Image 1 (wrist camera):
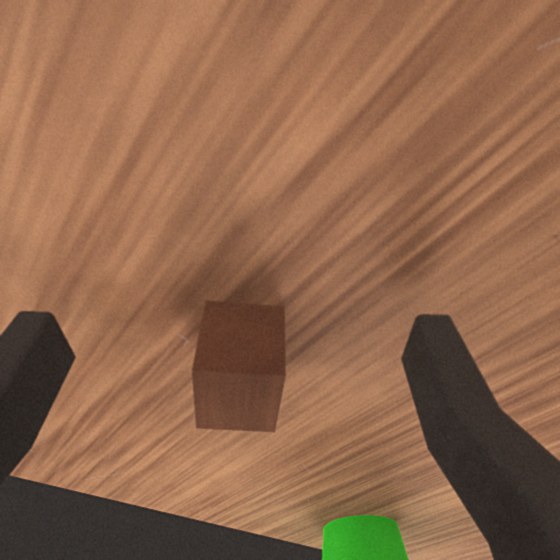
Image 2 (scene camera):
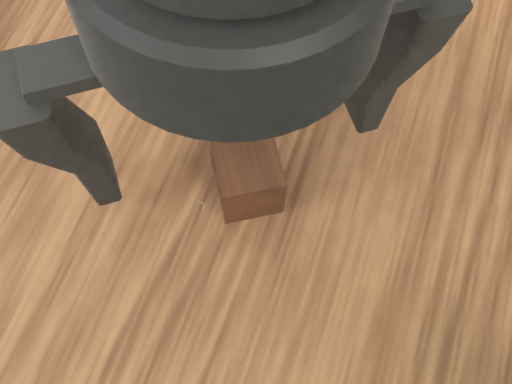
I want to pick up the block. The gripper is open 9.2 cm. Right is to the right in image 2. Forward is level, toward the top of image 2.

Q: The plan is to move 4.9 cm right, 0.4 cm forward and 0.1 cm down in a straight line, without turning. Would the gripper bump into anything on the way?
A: Yes.
